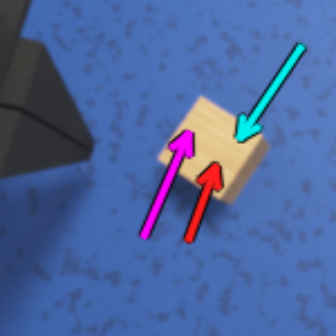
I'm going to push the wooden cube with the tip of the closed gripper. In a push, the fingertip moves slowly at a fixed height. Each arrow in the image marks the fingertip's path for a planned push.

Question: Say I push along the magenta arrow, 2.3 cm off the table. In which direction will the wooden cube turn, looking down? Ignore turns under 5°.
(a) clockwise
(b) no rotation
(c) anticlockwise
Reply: a
